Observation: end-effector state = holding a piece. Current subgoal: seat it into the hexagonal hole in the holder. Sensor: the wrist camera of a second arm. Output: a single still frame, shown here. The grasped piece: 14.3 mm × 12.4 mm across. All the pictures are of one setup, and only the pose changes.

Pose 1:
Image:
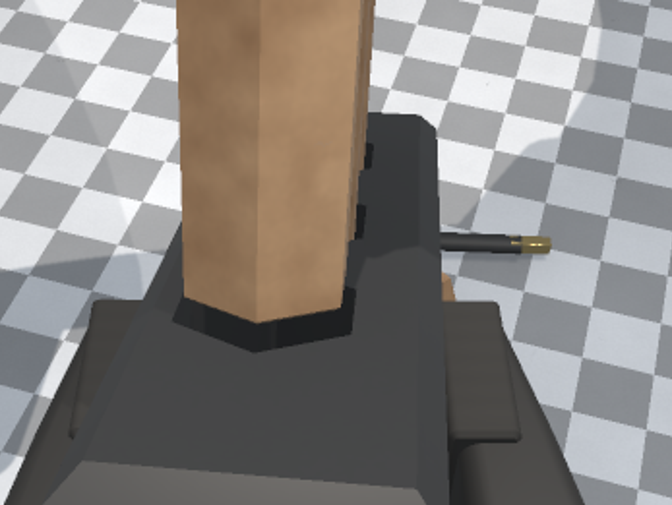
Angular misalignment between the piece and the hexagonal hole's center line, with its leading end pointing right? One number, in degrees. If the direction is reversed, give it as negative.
0

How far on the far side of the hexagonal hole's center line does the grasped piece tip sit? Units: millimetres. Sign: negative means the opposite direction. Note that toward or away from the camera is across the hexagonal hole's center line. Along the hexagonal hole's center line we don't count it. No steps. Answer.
0.0

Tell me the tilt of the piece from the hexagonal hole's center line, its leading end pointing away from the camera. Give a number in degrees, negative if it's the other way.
0

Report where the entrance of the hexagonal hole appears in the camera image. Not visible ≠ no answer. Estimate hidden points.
[266, 305]

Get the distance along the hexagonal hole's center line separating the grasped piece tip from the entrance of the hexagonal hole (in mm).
1.7

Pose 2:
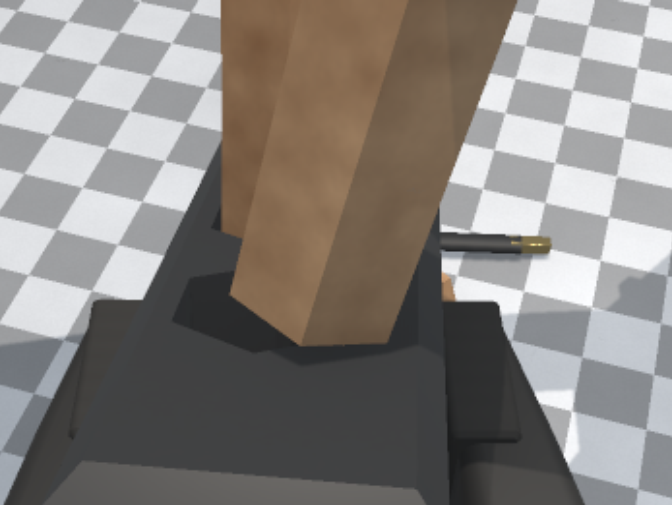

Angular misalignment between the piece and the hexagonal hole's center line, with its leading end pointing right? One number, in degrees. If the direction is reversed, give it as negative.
-12

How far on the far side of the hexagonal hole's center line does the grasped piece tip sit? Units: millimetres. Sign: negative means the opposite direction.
-3.7

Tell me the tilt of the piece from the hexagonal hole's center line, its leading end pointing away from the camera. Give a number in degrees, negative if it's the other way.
9

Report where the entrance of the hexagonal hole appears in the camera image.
[266, 305]

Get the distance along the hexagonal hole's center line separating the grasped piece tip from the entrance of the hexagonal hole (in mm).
2.7

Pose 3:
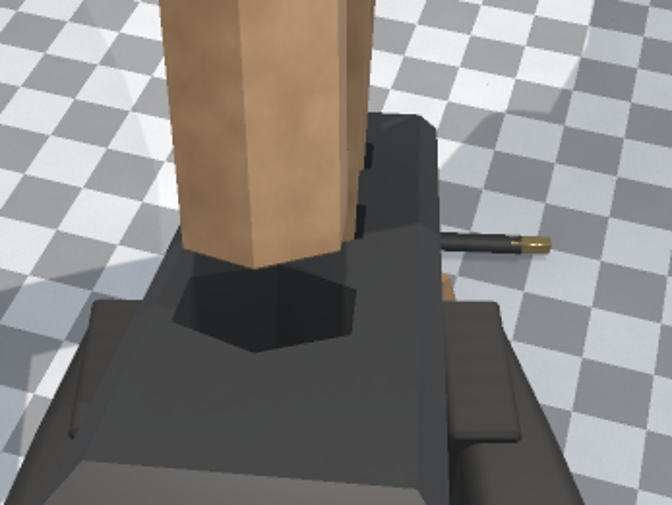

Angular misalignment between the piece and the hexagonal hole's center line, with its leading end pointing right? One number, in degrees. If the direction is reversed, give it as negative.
4

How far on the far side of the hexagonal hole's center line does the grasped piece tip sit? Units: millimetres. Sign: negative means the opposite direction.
1.8

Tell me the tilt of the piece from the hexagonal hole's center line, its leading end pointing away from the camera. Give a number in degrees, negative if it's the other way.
0

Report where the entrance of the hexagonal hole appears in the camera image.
[266, 305]

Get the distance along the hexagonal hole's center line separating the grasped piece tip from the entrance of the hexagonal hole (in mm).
5.4

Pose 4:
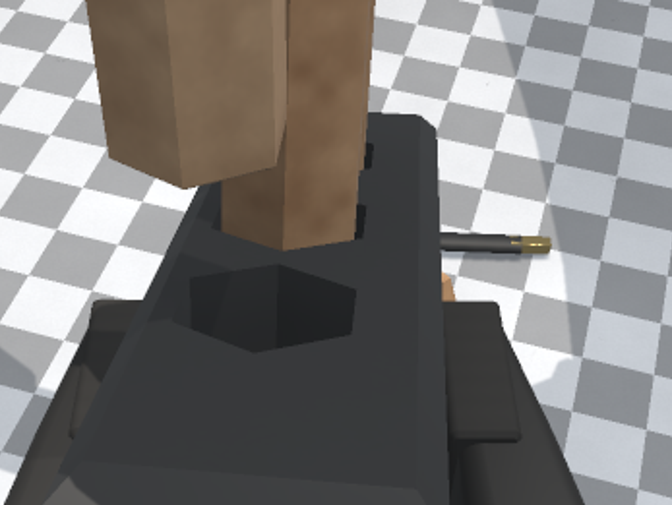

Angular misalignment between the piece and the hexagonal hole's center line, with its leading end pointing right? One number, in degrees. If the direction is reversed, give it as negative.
3

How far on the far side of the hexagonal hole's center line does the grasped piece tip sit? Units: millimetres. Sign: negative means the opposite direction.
0.8

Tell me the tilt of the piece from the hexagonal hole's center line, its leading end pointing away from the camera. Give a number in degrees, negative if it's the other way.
12

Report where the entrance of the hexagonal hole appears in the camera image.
[266, 305]

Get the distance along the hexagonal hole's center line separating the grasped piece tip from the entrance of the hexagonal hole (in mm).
13.4

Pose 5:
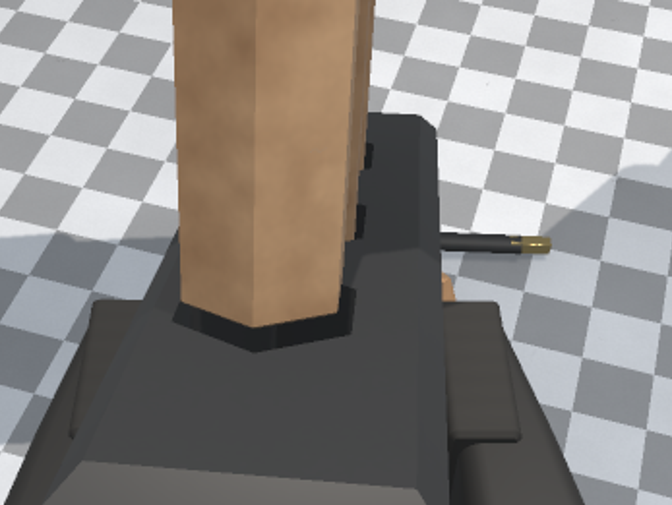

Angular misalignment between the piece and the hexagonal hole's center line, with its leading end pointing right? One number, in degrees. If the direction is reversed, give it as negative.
0

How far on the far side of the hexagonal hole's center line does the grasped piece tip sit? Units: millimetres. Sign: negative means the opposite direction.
0.3

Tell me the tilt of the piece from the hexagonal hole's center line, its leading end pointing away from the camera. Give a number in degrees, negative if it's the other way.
0

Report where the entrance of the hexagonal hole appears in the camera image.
[266, 305]

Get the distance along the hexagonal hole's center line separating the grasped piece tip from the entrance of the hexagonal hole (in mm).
1.1

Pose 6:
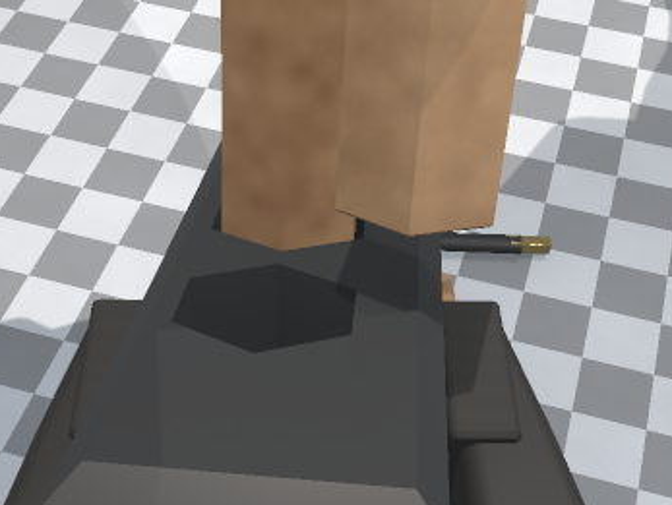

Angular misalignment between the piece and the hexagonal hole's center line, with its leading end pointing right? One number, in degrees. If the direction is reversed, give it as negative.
0

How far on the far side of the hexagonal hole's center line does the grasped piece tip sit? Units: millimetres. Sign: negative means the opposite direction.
4.5

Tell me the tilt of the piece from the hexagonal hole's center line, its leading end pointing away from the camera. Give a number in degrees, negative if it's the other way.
2

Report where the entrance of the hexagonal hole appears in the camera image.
[266, 305]

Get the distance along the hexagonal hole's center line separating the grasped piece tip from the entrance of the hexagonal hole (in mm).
7.7

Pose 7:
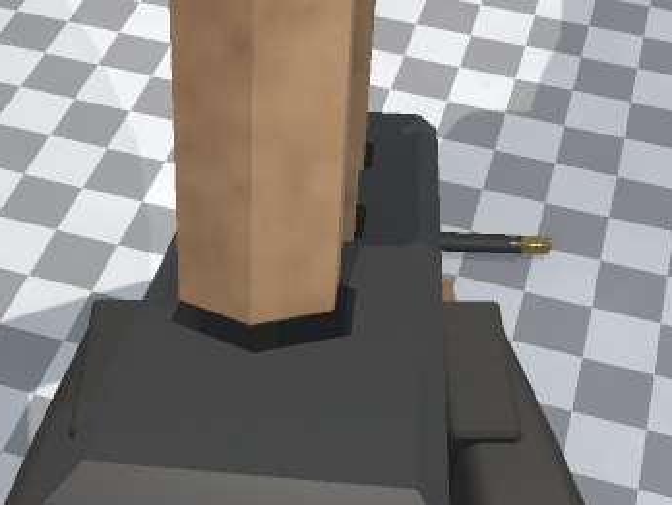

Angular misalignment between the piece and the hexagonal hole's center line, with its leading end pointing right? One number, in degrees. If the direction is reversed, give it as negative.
0

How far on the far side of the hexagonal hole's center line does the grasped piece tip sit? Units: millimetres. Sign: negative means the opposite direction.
0.8

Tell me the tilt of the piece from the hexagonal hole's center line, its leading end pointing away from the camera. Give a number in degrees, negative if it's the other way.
0

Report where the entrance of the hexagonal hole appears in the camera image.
[266, 305]

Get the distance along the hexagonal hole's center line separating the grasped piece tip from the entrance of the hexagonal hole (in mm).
1.1

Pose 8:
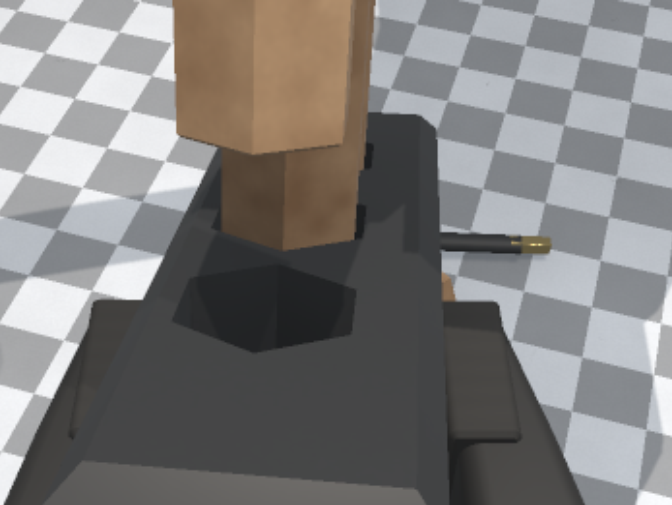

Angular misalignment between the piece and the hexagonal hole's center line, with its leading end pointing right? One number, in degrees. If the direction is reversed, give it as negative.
0

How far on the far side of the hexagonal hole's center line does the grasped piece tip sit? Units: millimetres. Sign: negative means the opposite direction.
2.4

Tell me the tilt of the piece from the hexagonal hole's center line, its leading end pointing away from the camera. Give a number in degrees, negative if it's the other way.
0

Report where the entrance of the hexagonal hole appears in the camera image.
[266, 305]

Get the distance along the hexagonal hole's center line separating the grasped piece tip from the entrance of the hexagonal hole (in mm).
13.8
